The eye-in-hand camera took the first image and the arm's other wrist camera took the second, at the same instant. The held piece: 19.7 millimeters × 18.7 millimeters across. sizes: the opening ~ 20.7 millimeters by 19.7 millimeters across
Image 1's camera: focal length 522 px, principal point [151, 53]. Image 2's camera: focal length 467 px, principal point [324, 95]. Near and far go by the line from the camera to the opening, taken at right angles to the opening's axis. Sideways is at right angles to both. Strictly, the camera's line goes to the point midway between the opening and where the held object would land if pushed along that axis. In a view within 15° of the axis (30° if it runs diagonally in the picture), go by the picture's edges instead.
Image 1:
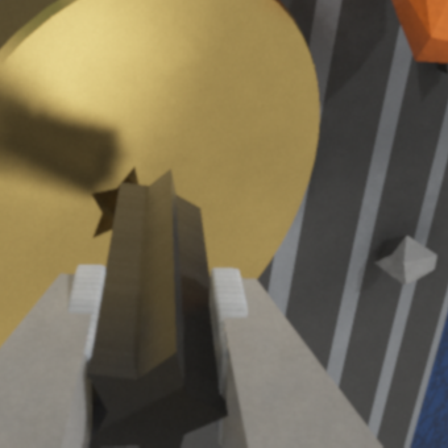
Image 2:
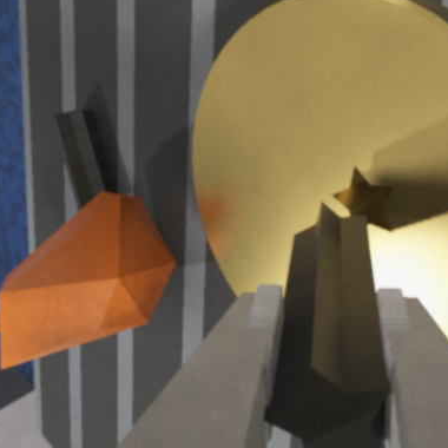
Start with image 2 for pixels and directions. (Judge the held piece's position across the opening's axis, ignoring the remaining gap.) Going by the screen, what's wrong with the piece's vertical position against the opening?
It's low

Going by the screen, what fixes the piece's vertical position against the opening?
Bring it higher

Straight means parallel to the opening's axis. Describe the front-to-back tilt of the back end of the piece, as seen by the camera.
Leaning toward the camera

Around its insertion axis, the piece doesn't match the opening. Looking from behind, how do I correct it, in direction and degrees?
Counter-clockwise by 2°

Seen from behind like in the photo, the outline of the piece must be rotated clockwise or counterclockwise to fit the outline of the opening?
counterclockwise

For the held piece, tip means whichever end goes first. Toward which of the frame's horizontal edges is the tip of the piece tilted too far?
Toward the top edge

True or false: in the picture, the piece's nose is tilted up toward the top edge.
True

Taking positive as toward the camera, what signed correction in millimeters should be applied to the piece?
+5.4 mm

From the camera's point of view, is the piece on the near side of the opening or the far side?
The far side.

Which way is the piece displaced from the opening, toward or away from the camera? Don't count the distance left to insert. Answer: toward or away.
away
